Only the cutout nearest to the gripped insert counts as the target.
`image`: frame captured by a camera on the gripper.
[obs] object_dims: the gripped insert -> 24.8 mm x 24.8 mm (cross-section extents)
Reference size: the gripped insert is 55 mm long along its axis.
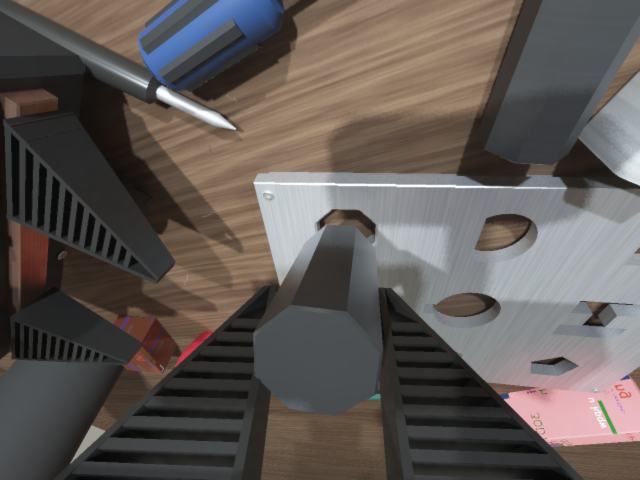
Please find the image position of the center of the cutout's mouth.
[346, 234]
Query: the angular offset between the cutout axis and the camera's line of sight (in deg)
43
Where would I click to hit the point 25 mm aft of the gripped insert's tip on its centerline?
[331, 291]
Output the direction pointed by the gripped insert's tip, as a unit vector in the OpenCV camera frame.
[0.14, -0.32, 0.94]
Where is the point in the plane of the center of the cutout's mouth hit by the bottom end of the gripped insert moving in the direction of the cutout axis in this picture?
[344, 212]
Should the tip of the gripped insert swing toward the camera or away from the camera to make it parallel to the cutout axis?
toward
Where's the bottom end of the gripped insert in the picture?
[339, 258]
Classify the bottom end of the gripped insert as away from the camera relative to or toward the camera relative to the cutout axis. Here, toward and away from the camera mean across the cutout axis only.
toward
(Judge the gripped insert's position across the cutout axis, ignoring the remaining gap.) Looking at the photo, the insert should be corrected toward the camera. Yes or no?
No
